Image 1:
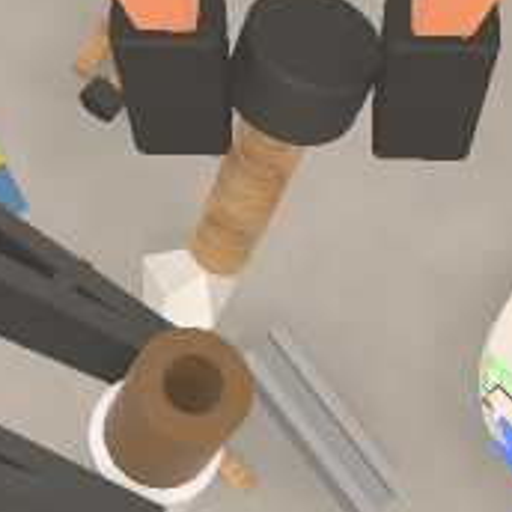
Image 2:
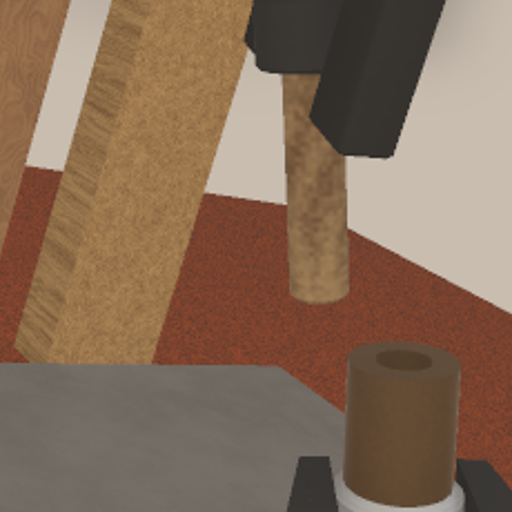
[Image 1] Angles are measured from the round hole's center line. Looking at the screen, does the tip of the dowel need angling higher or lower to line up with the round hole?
Higher

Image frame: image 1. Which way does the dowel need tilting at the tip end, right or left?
Left

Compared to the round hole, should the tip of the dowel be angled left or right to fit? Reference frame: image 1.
Left.

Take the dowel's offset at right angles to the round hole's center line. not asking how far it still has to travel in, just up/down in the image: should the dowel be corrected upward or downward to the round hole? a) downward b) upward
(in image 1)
a

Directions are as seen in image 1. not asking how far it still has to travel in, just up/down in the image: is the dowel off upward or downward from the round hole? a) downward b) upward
b
